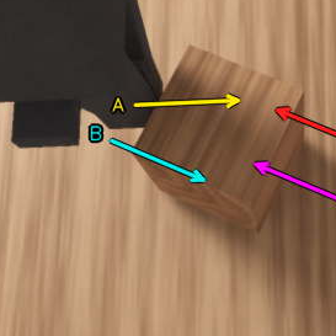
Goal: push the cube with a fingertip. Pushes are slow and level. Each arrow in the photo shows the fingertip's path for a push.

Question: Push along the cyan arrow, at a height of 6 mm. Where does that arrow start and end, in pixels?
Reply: From (111, 140) to (202, 179)

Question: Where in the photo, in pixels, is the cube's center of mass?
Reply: (226, 144)

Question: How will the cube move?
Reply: It slides, and turns counterclockwise by about 30° (seen from above).
